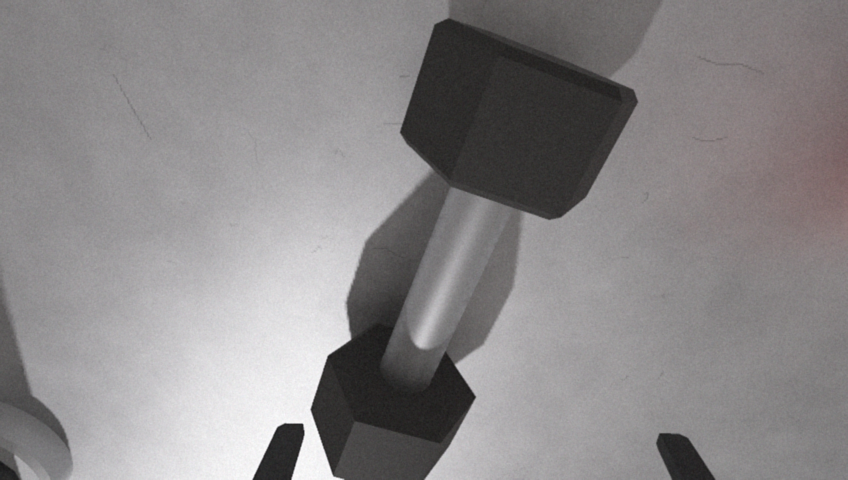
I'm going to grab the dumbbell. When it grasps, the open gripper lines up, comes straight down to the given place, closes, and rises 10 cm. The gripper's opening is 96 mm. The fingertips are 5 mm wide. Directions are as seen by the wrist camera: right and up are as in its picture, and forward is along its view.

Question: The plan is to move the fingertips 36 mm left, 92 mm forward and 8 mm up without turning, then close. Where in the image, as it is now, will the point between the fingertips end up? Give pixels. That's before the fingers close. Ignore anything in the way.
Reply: (379, 335)

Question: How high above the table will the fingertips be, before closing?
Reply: 17 mm

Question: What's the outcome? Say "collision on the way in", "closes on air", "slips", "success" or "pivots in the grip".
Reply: pivots in the grip

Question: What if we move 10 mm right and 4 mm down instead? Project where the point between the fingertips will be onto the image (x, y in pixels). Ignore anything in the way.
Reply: (516, 448)

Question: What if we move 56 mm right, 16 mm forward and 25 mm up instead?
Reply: (655, 329)

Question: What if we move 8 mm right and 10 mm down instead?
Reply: (507, 470)
